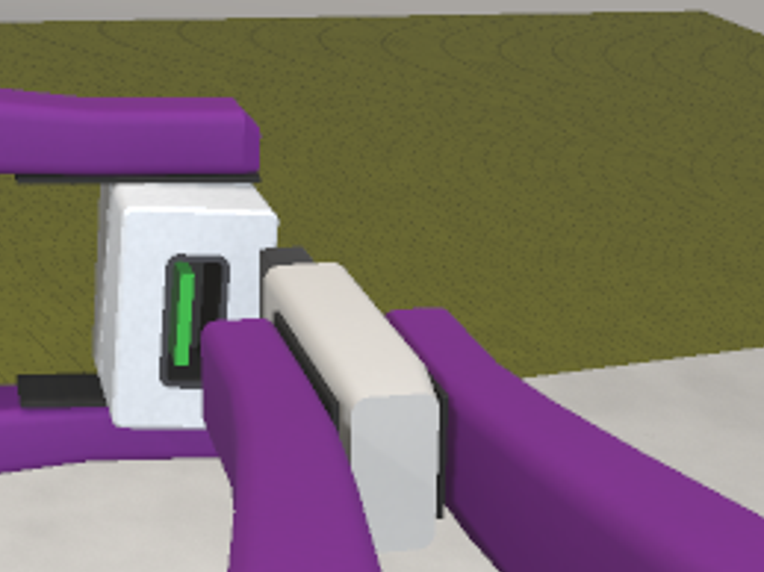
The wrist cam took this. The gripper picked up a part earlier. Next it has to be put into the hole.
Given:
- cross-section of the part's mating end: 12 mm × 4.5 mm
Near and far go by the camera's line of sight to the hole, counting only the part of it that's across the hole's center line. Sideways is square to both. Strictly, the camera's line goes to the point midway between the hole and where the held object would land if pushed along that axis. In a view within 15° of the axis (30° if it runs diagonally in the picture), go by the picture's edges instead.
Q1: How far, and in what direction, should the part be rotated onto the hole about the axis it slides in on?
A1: 5 degrees clockwise
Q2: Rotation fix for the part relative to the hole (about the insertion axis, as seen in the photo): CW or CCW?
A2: CW
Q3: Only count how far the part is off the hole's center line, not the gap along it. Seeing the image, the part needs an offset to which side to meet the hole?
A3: The left
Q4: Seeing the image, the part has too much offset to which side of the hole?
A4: The right
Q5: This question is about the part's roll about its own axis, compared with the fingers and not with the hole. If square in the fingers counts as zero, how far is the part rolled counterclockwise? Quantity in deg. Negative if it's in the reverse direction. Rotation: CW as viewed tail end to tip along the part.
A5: 0
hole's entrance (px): [194, 322]
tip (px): [281, 305]
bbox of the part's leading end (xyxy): [259, 245, 303, 363]
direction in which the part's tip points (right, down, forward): [-0.13, -0.40, 0.91]
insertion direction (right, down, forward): [-0.13, -0.40, 0.91]
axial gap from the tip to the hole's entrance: 2.2 mm
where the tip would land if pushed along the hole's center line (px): [277, 299]
